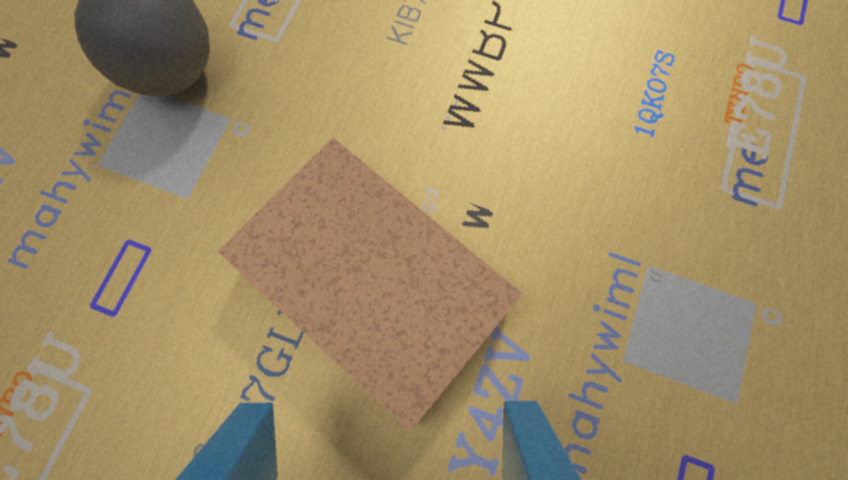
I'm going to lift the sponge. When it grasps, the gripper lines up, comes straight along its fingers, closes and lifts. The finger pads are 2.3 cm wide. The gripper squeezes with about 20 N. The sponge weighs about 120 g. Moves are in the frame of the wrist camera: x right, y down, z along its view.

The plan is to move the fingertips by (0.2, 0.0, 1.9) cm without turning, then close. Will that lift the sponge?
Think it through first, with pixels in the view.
Open fingertips: (299, 414) and (497, 413)
Their height above the table: 3.2 cm
Way in: clear.
Between the pads: nothing. They close 0.4 cm short of it.
Answer: No

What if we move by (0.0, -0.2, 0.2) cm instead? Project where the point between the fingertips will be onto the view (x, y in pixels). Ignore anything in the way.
(389, 428)
